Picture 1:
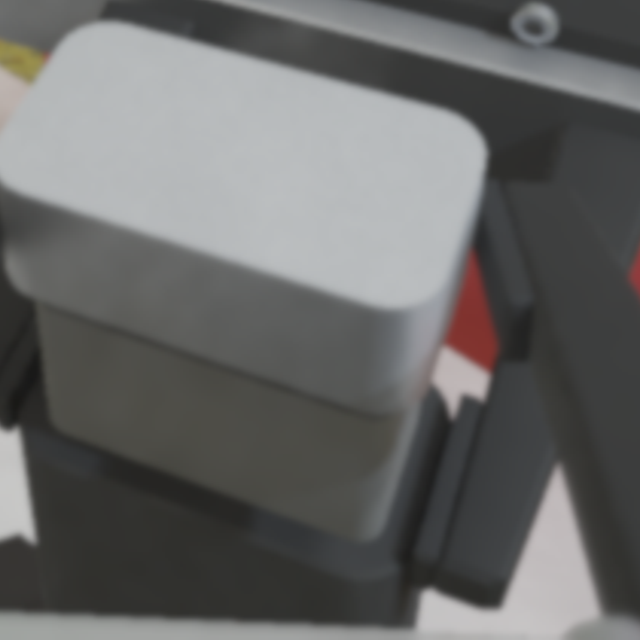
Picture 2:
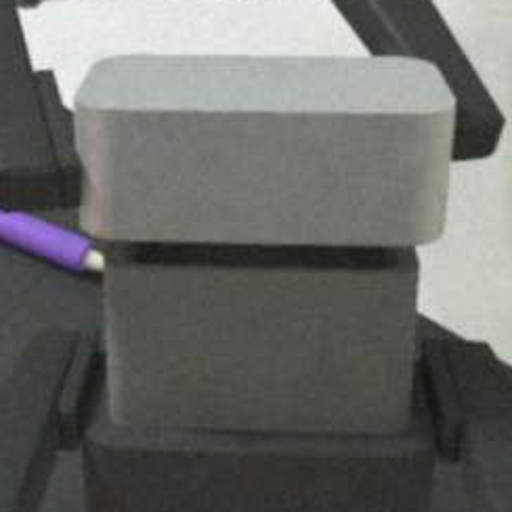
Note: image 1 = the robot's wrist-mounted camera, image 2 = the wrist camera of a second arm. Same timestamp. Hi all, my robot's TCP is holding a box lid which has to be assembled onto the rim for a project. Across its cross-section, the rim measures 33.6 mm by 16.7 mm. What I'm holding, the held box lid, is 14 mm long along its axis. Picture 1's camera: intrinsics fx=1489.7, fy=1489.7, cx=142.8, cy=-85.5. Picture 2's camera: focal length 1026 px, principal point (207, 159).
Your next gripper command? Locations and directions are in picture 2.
It's lined up and straight, so slide it straight on.
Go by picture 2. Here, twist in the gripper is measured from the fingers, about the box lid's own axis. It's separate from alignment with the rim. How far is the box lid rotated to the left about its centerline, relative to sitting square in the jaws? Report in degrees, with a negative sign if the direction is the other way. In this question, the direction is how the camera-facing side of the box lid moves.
20
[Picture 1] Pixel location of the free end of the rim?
(235, 287)
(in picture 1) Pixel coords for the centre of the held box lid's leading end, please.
(235, 259)
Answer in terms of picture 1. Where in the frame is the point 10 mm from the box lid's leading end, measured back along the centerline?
(236, 183)
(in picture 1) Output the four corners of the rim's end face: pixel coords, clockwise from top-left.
(102, 169), (443, 274), (392, 428), (25, 301)
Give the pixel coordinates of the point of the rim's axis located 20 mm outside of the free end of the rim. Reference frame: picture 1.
(236, 134)
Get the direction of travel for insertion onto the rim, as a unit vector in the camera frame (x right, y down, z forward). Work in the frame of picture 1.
[0.03, 0.78, 0.63]
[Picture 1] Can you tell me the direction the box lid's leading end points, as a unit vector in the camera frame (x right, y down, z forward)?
[0.03, 0.78, 0.63]
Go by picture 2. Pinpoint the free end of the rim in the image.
(260, 237)
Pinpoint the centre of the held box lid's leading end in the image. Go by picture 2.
(261, 204)
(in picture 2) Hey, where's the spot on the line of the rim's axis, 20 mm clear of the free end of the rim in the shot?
(263, 63)
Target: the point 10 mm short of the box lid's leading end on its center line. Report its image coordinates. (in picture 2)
(262, 117)
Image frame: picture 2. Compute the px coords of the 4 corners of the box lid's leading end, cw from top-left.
(103, 167), (422, 172), (451, 249), (72, 241)
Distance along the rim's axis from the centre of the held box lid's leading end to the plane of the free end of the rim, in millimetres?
4.0 mm
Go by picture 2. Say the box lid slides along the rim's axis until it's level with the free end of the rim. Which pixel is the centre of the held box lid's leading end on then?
(260, 237)
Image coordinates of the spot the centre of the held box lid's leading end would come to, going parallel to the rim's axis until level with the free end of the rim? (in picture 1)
(235, 287)
